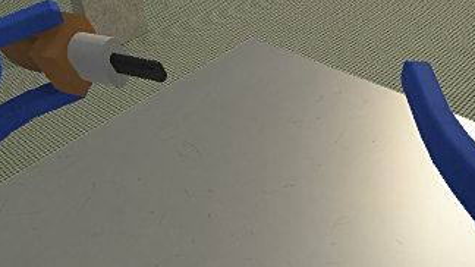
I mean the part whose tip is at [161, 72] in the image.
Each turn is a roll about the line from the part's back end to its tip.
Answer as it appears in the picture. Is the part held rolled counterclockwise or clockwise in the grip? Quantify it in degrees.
15° counterclockwise
